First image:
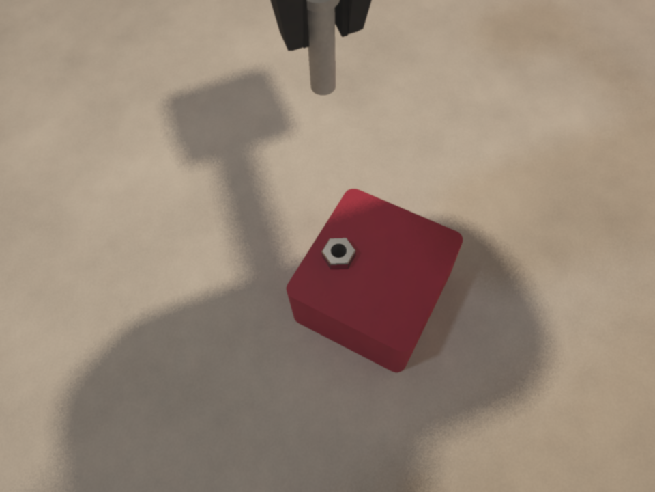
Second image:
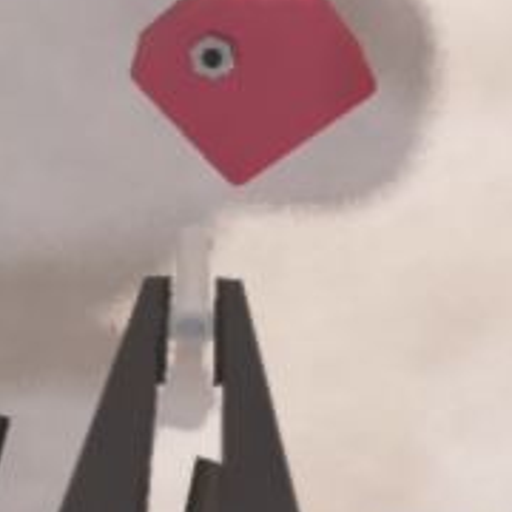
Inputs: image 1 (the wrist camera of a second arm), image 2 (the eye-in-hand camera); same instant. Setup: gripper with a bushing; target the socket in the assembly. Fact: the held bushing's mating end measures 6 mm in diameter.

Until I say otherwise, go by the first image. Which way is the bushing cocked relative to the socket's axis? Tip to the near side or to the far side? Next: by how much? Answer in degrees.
0 degrees

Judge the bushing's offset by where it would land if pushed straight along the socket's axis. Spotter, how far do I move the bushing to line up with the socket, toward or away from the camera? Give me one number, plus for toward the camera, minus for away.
-2.0 mm

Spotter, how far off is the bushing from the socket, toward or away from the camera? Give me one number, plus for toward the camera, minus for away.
+2.0 mm
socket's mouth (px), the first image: x=338, y=250
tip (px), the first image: x=323, y=85
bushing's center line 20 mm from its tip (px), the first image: x=320, y=13
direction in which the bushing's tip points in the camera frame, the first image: [0.03, 0.47, 0.88]
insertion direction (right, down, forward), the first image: [0.04, 0.47, 0.88]
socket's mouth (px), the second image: x=212, y=58
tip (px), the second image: x=193, y=238
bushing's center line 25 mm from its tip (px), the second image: x=191, y=326
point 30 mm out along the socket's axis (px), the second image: x=210, y=102
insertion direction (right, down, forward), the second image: [0.02, -0.57, 0.82]
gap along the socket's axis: 88.2 mm
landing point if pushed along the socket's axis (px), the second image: x=203, y=62
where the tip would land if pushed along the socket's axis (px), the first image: x=334, y=255

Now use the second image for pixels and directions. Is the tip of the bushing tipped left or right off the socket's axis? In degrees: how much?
left, 1 degree
